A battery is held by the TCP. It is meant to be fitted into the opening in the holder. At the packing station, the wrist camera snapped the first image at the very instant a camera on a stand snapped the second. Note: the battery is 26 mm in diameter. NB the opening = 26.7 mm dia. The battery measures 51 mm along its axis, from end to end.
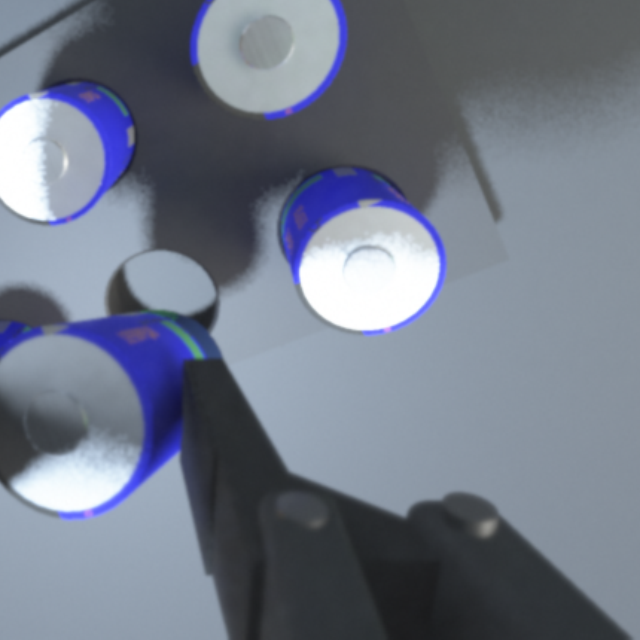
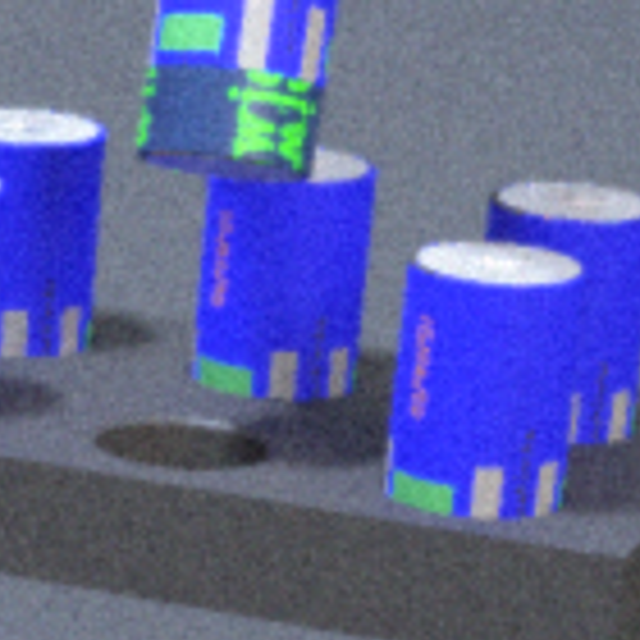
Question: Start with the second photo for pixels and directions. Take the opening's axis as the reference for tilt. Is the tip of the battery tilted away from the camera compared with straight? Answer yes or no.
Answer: no

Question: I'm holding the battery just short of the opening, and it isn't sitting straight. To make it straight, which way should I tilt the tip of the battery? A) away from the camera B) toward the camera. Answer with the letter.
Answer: A

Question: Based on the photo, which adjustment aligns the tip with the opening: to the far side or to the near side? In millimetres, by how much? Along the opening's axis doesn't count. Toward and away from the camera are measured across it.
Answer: 2 mm to the far side

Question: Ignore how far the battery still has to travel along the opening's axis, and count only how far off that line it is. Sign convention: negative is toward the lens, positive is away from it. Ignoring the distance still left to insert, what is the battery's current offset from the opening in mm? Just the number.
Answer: -2

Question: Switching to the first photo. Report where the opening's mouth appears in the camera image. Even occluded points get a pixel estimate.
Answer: (161, 304)

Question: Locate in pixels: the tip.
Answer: (159, 376)

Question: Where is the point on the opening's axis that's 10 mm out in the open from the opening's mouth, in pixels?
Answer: (157, 317)

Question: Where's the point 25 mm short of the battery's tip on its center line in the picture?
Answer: (118, 395)

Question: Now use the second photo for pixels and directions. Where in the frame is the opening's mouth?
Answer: (183, 442)

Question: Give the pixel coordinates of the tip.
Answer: (223, 168)

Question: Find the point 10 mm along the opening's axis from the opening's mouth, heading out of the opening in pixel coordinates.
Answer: (189, 378)

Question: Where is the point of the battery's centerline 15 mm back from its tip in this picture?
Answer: (238, 65)

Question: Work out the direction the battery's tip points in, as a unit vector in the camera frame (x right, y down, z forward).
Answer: [-0.13, 0.99, 0.10]

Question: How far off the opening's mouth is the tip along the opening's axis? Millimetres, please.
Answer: 42 mm

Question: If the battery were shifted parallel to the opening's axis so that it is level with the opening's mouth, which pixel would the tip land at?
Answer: (198, 448)

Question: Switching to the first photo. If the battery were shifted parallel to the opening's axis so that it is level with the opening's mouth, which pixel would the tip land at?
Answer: (174, 305)

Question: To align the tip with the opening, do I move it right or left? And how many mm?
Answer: 3 mm left
